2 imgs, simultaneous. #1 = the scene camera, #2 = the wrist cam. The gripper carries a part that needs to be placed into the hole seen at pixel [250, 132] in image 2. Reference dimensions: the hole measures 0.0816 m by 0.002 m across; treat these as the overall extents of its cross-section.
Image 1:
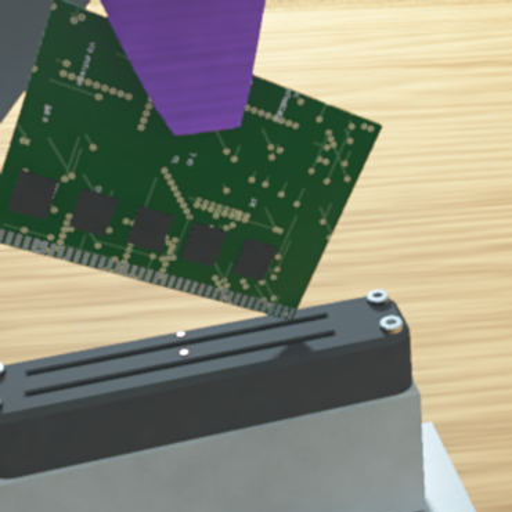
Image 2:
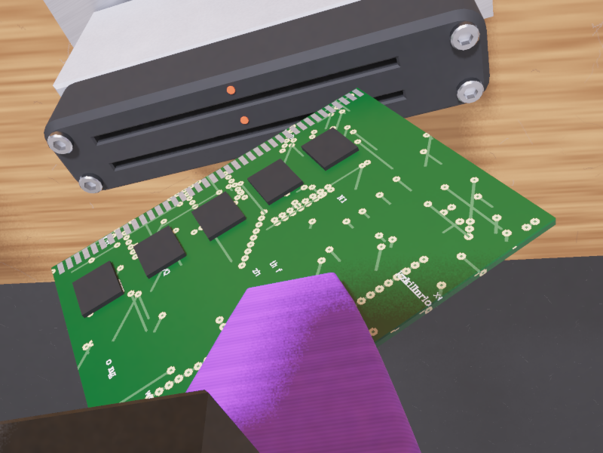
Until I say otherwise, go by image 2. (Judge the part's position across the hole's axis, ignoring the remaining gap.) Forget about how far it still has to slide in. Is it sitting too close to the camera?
Yes
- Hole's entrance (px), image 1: x=185, y=362

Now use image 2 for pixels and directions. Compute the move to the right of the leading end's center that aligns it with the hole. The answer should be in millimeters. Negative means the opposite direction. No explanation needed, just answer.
7.6

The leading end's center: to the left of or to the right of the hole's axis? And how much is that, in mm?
Left, 7.6 mm
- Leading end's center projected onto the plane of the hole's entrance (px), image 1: x=164, y=352
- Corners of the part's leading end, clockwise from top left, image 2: x=58, y=262, x=350, y=90, x=352, y=96, x=62, y=267

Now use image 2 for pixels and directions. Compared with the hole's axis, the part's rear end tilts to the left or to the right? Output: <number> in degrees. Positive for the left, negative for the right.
-26

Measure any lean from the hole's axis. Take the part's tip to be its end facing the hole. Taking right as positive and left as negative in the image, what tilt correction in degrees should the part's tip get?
26°
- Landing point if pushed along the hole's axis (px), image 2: x=222, y=117

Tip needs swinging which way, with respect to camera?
Toward the camera.

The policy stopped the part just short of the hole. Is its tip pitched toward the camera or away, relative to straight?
Its tip is pitched away from the camera.
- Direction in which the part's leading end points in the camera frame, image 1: [-0.44, 0.82, 0.37]
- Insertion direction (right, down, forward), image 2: [0.00, -0.71, 0.70]
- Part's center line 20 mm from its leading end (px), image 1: x=174, y=215
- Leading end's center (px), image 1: x=148, y=281
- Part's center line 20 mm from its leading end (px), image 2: x=248, y=220
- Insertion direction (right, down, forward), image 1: [0.02, 0.82, 0.56]
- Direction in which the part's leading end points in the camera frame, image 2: [-0.47, -0.52, 0.71]
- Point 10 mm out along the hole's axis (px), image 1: x=179, y=331
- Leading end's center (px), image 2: x=213, y=175

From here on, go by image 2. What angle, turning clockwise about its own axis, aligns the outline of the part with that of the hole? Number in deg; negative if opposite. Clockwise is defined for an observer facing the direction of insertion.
0
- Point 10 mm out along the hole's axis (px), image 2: x=247, y=156
